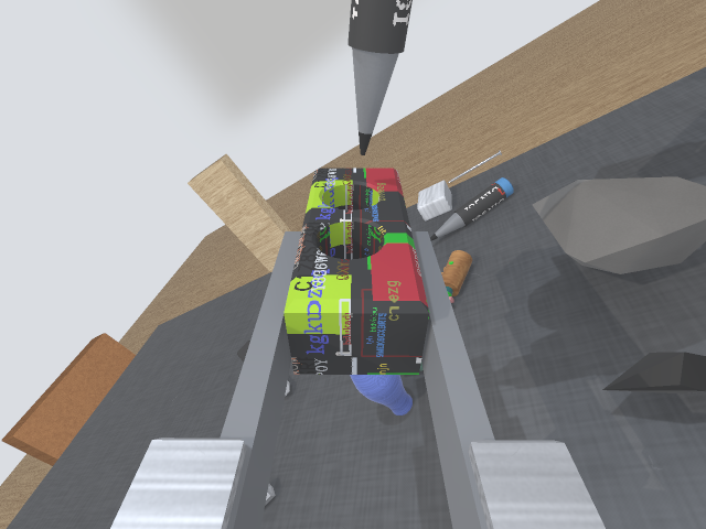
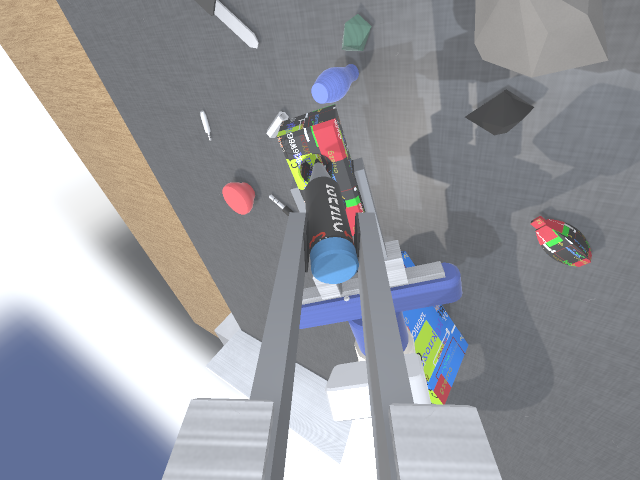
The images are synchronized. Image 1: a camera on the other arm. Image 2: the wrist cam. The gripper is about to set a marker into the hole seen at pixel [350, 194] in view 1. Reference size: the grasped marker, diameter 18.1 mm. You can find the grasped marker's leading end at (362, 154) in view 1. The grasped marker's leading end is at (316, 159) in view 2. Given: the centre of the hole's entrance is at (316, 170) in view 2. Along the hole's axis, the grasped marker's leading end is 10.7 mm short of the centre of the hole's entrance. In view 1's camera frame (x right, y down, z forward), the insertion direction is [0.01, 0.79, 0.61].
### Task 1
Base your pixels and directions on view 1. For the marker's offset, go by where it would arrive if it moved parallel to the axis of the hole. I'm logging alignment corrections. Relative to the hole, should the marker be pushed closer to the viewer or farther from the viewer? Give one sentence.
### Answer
It should be pushed closer to the viewer.
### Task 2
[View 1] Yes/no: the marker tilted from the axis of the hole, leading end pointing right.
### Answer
No
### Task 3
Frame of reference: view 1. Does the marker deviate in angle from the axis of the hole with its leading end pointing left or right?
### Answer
Left
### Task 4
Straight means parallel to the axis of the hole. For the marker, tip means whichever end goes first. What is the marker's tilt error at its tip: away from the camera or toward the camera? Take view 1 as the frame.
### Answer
The tip is off by 2° away from the camera.
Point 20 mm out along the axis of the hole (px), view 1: (350, 141)
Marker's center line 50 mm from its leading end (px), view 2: (325, 208)
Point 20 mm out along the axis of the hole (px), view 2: (315, 187)
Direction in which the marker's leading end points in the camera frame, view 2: [-0.08, -0.64, 0.76]
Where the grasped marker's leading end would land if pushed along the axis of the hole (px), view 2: (317, 151)
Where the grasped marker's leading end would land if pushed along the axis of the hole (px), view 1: (362, 180)
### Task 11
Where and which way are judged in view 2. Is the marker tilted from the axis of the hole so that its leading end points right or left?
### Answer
Left
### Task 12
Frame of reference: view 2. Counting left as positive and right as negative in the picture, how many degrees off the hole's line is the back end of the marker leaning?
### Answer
-6°
